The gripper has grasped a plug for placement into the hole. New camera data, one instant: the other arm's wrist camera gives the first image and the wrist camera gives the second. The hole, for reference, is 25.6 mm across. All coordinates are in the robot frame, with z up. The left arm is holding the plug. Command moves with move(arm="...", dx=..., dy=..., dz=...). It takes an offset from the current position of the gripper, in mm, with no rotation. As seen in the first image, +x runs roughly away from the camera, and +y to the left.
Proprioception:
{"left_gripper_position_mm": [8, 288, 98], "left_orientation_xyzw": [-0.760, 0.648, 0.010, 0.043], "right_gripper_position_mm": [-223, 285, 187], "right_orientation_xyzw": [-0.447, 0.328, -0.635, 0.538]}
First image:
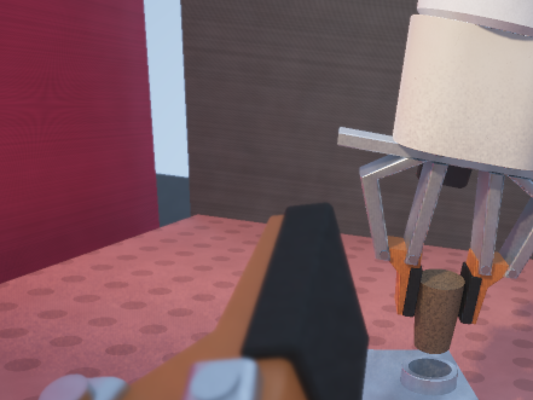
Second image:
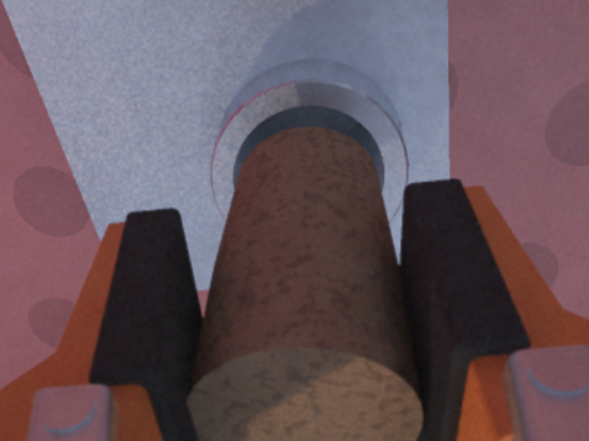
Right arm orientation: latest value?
[-0.447, 0.328, -0.635, 0.538]
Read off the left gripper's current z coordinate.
98 mm
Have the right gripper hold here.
move(arm="right", dx=0, dy=0, dz=0)
